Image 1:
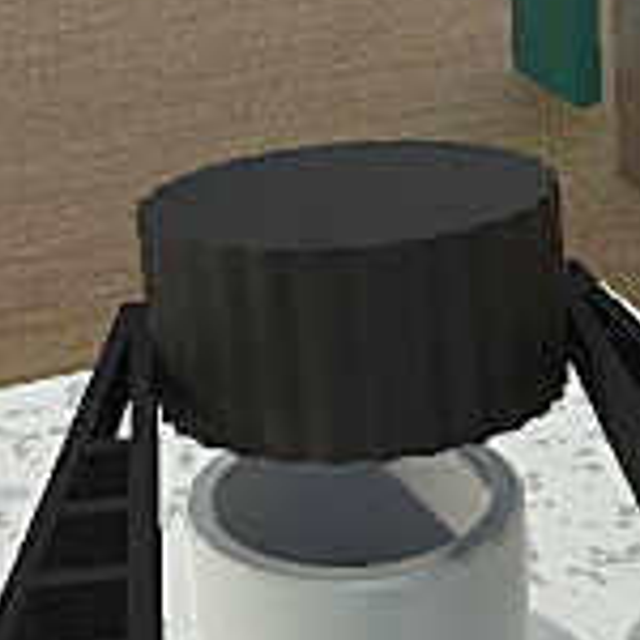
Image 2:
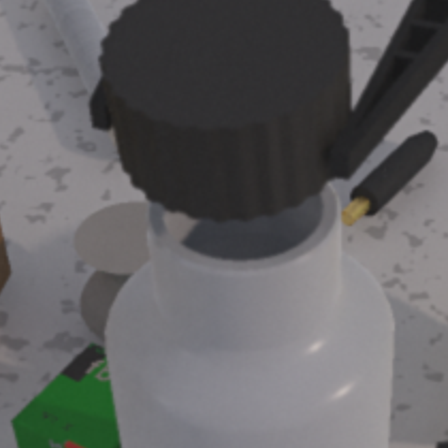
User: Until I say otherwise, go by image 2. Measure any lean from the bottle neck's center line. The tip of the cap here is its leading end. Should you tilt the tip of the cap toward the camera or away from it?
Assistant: toward

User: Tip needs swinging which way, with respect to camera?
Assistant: Toward the camera.

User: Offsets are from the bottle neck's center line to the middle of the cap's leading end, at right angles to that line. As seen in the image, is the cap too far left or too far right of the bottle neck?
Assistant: Too far left

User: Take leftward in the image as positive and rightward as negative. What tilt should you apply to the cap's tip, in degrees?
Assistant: 3°

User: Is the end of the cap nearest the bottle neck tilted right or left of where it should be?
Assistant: right

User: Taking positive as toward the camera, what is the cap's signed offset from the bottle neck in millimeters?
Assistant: -3 mm
